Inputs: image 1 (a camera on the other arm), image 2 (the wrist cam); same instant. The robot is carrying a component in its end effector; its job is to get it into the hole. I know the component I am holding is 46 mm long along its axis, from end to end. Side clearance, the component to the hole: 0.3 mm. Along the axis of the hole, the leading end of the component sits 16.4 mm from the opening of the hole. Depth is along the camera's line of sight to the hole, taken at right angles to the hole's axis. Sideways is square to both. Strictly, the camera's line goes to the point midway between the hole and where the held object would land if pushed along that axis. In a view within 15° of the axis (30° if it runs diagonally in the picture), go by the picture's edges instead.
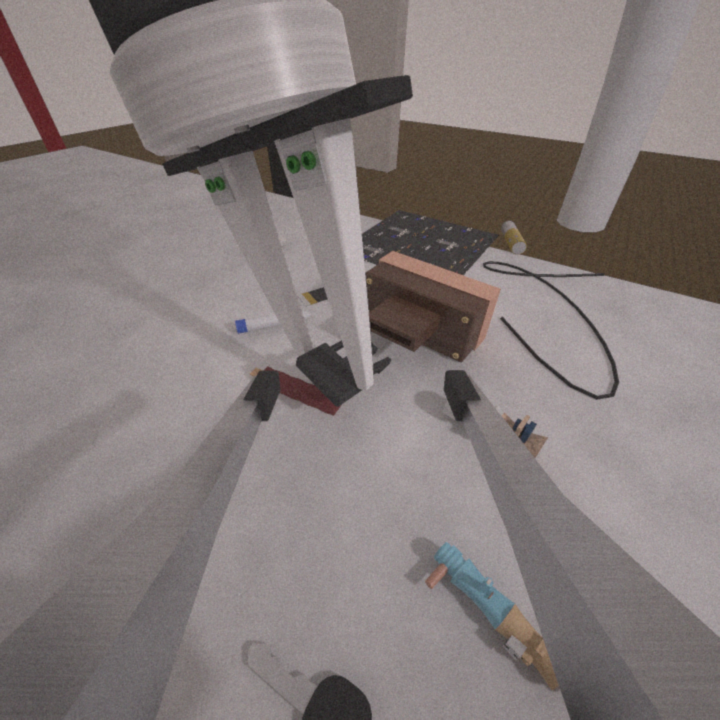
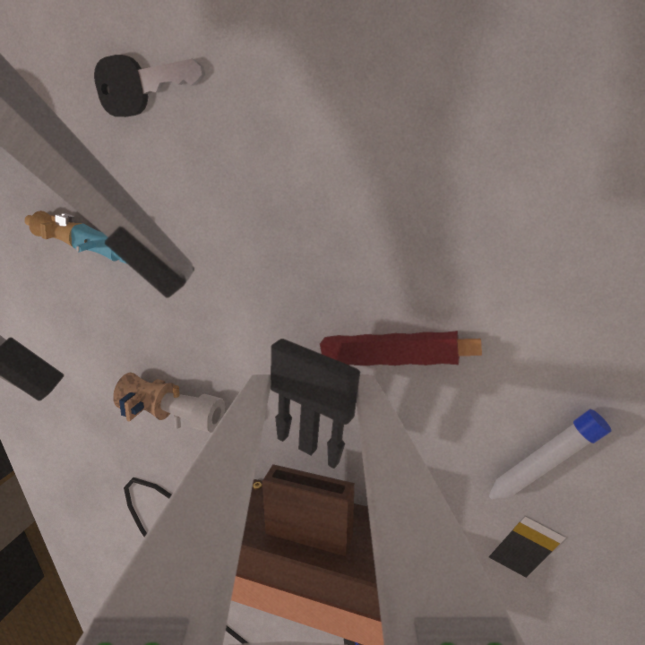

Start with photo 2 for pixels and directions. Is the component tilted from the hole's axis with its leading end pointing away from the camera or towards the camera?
Away
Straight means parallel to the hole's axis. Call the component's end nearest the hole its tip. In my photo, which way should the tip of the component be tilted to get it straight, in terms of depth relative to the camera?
Toward the camera
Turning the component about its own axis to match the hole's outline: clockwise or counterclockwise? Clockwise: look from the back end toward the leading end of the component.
Counterclockwise
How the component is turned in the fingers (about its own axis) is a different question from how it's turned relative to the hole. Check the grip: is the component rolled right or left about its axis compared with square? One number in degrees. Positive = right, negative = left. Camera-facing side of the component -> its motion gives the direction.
-32.0
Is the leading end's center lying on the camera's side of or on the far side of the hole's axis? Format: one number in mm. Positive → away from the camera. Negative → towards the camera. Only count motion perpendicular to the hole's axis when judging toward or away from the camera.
0.0
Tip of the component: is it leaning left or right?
Left.
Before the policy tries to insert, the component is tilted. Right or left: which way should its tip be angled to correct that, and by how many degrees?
Right, 3.7 degrees
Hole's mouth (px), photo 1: (389, 333)
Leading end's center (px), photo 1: (373, 347)
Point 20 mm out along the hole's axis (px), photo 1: (370, 350)
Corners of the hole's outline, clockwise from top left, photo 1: (368, 321), (411, 340), (410, 347), (368, 327)
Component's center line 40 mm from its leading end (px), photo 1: (324, 377)
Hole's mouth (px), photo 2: (308, 481)
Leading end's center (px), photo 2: (307, 450)
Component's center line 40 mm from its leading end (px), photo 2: (313, 370)
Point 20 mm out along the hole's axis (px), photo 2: (307, 442)
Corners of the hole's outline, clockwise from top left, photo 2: (276, 469), (345, 485), (342, 494), (271, 477)
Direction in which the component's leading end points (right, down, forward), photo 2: [-0.07, 0.87, 0.49]
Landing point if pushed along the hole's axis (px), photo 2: (308, 481)
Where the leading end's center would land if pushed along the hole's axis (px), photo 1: (389, 333)
